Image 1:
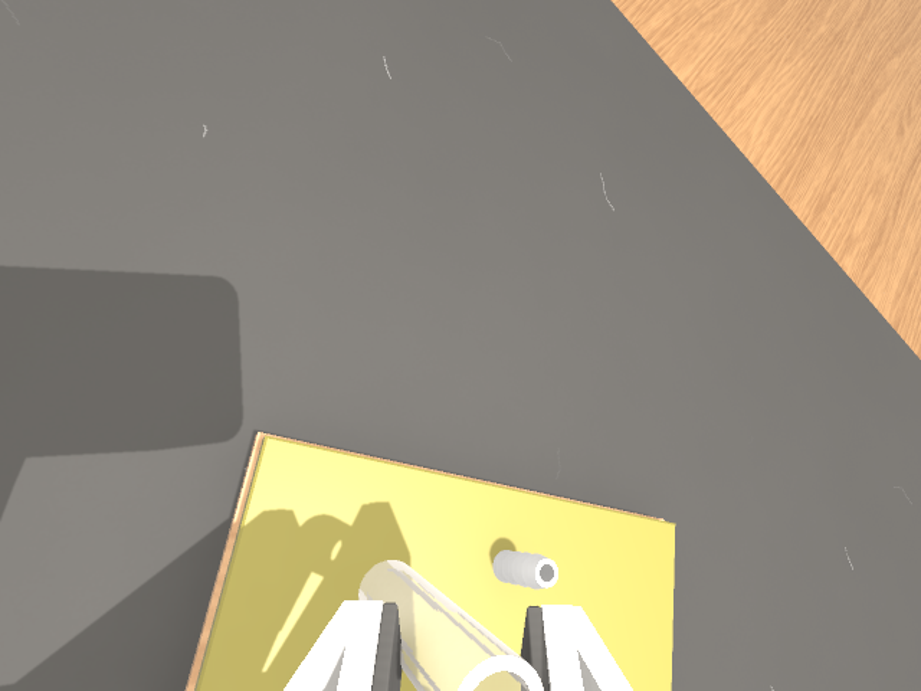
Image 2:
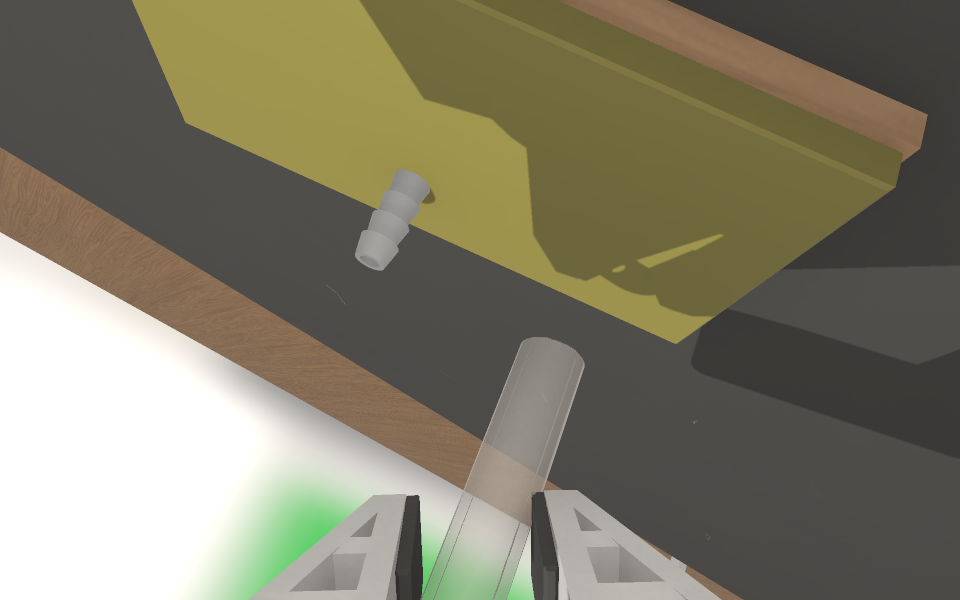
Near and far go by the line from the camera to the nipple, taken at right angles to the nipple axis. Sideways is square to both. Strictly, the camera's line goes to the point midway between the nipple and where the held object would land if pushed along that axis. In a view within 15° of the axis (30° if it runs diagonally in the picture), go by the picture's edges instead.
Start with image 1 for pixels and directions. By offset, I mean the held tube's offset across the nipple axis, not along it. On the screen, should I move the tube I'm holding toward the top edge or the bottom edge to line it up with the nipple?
top

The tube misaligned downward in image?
Yes

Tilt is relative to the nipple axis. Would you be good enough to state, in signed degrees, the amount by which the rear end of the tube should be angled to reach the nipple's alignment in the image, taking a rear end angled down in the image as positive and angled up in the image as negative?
-8.4°

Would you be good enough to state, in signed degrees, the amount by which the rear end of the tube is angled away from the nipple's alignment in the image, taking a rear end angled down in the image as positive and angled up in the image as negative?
+8.4°

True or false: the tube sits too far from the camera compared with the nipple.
False

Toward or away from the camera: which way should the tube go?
Away from the camera
